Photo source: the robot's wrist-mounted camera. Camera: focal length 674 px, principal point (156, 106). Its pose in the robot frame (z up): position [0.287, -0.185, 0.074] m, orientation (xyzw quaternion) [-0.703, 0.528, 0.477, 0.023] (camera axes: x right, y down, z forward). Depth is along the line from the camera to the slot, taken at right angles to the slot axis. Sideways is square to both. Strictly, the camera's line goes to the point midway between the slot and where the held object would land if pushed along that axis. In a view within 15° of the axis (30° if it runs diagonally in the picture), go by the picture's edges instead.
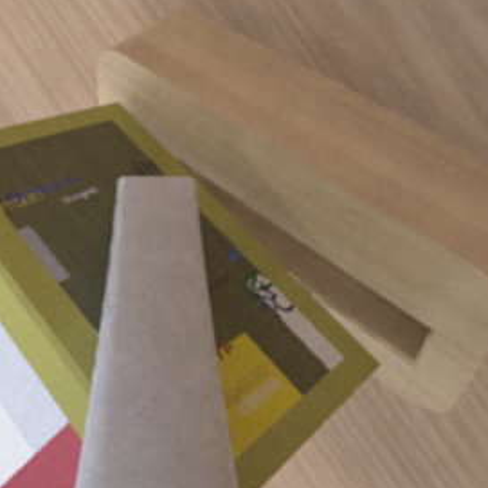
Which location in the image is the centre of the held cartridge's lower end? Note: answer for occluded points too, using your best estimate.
(225, 231)
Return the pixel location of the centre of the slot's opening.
(251, 230)
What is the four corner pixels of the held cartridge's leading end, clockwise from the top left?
(121, 106), (376, 360), (354, 384), (110, 131)
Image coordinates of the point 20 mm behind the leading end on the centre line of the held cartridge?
(131, 278)
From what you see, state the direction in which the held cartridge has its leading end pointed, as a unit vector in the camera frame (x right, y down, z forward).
[0.67, -0.16, 0.72]
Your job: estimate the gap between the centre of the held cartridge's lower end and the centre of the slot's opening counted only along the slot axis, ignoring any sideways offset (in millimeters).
4
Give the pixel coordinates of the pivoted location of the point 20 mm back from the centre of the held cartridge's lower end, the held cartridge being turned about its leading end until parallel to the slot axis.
(129, 317)
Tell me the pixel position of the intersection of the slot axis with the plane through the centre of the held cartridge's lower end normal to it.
(234, 245)
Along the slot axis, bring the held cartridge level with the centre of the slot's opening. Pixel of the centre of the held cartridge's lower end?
(242, 216)
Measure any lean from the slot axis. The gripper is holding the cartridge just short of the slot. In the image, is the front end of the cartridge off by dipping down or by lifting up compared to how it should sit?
down
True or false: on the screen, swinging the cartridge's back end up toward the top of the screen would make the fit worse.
True
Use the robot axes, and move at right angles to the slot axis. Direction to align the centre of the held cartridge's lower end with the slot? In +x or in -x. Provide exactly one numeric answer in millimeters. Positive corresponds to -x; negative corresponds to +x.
2
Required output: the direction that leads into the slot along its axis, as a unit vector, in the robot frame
[0.00, 0.00, -1.00]
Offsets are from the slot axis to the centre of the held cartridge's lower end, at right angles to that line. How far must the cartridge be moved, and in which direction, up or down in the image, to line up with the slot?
2 mm down
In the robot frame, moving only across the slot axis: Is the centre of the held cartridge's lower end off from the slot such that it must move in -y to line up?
Yes
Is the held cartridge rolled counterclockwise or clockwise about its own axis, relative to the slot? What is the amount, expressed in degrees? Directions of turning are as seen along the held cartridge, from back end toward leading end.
11° clockwise
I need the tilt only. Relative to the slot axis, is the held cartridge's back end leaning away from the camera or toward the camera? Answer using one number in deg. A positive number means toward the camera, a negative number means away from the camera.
18
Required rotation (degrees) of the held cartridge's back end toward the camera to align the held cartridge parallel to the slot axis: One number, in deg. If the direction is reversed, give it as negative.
-18
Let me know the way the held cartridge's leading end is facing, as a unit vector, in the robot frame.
[-0.35, -0.02, -0.94]
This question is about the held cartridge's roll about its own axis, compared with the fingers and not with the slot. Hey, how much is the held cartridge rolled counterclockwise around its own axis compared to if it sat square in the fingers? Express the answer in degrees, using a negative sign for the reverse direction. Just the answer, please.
-10
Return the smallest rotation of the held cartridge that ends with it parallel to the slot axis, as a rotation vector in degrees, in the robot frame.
[1, -20, 0]
